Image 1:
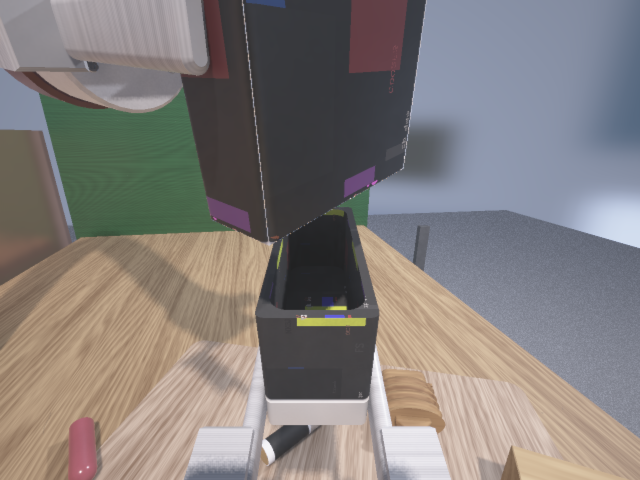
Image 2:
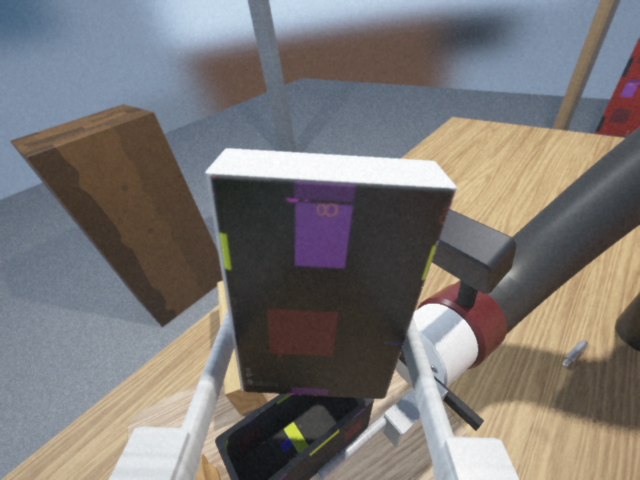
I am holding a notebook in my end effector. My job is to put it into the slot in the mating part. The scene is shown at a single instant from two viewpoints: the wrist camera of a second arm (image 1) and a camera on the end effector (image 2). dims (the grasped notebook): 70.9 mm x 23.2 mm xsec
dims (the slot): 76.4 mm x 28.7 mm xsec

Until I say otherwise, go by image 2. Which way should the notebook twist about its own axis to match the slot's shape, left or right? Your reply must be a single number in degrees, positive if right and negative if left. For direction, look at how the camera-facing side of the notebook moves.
38
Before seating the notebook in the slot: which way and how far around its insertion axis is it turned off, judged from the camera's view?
clockwise 38°
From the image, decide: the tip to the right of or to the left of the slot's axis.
Right
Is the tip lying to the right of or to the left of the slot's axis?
Right
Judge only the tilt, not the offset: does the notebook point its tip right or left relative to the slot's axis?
Left
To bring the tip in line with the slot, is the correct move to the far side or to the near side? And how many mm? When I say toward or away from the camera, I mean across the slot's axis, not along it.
Near side, 8.5 mm
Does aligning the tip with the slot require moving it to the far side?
No
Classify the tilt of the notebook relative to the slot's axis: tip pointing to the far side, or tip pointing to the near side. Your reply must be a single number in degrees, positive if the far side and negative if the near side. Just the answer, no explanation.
-1
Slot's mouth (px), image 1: (317, 245)
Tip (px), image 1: (324, 189)
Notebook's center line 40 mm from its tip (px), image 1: (324, 37)
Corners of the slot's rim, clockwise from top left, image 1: (288, 209), (345, 209), (368, 310), (266, 310)
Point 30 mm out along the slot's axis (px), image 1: (317, 169)
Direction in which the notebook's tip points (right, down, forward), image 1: [0.01, 0.86, 0.52]
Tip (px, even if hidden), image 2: (315, 374)
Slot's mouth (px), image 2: (299, 417)
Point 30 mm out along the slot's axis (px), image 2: (297, 387)
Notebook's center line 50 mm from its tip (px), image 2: (320, 306)
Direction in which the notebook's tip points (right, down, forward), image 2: [-0.05, 0.82, 0.57]
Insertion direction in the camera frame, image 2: [-0.01, 0.81, 0.59]
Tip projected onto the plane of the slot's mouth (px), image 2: (314, 400)
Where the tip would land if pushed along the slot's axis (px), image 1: (323, 261)
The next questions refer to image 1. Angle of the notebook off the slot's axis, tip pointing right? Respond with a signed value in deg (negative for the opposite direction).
1
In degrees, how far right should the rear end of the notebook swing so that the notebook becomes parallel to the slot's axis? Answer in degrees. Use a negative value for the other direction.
1
